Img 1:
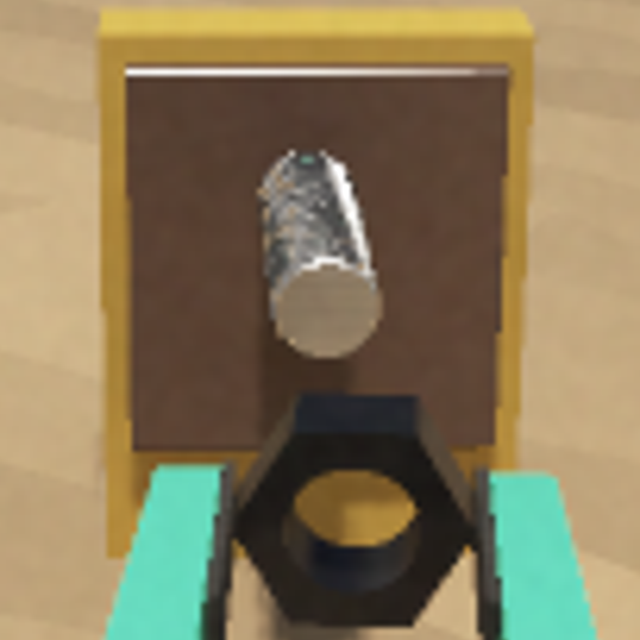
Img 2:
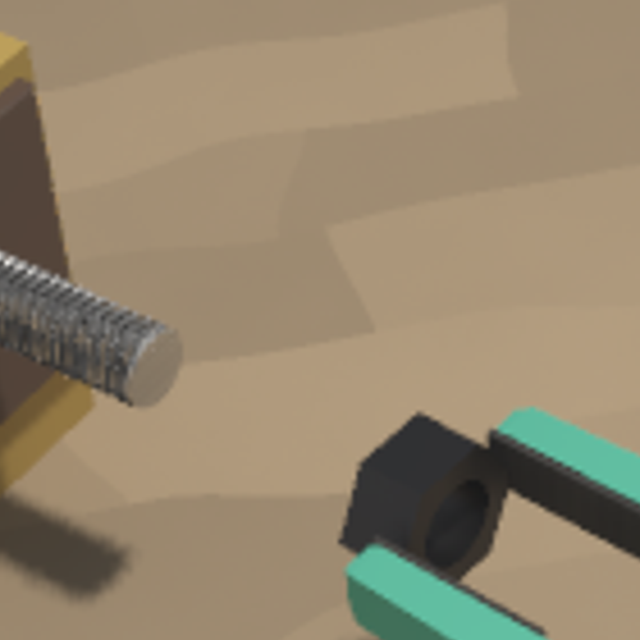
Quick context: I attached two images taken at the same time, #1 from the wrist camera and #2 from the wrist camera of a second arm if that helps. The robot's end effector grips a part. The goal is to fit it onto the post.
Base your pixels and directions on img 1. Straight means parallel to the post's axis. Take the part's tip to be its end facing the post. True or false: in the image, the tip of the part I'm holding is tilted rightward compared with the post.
True
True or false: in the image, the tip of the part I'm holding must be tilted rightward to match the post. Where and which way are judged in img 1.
False
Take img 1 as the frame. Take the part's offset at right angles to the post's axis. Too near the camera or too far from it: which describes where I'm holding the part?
Too far from it.
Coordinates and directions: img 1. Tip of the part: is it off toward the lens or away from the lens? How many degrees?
Away from the lens, 4°
